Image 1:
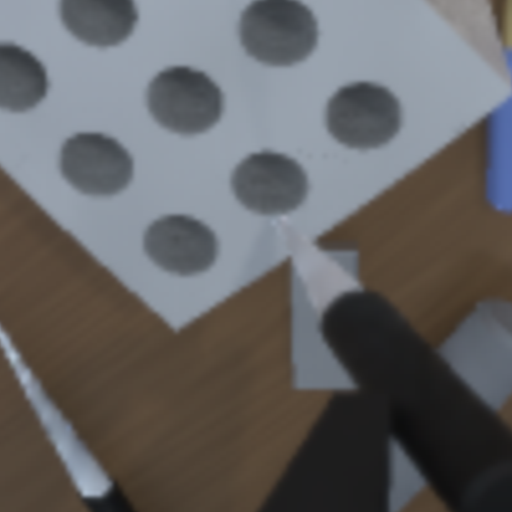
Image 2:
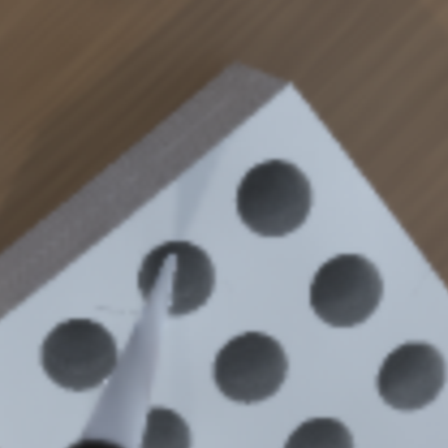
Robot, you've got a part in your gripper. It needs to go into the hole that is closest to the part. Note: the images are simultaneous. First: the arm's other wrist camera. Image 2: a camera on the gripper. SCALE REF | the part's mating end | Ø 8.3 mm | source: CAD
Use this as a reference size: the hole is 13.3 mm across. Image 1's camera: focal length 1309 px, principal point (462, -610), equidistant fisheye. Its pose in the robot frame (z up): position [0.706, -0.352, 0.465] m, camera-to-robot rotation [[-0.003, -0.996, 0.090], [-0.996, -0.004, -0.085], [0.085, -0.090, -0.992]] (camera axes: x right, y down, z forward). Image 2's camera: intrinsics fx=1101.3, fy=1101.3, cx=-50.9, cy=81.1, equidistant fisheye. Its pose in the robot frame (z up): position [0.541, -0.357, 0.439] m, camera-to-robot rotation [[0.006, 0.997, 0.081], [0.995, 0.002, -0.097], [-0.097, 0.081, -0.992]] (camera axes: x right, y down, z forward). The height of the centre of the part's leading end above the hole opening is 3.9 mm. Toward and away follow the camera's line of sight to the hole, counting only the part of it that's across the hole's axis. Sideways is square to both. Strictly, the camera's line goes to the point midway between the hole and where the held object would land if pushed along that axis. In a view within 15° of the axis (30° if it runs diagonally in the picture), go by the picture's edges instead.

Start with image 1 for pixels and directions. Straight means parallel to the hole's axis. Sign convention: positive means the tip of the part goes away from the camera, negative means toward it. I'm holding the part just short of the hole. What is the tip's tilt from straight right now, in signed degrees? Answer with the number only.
16.7

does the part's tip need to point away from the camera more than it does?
no

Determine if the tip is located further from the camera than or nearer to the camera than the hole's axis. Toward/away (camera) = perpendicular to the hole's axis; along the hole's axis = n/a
further

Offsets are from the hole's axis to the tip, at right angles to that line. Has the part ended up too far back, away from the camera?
Yes

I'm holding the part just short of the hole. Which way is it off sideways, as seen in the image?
Right.
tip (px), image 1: (277, 217)
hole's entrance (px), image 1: (269, 184)
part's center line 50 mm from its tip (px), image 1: (348, 310)
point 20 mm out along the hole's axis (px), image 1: (263, 243)
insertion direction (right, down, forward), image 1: [-0.08, 0.09, 0.99]
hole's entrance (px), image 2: (176, 278)
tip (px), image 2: (172, 258)
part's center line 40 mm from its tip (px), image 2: (125, 398)
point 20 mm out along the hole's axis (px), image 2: (190, 312)
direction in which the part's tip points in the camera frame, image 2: [0.33, -0.33, 0.89]
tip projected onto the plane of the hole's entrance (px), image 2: (170, 252)
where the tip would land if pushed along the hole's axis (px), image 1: (278, 206)

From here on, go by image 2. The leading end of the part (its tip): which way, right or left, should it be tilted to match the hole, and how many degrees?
Left, 18.7°

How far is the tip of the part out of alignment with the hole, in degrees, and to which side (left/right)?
18.7 degrees, right
